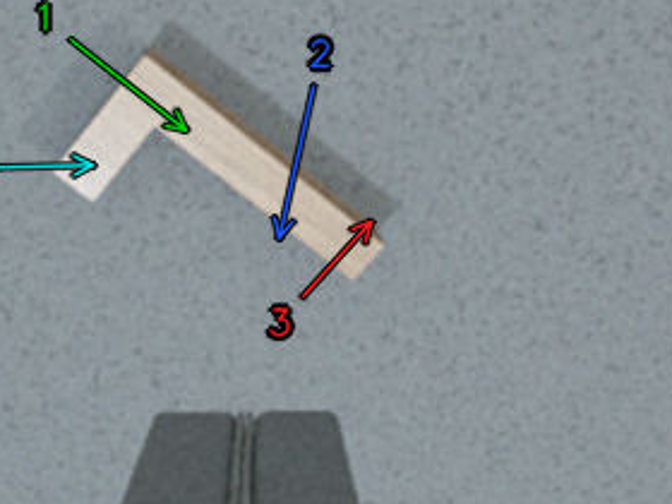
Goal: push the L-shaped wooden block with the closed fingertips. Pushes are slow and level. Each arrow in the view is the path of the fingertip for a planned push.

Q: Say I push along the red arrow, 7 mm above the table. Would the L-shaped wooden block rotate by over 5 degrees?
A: Yes.
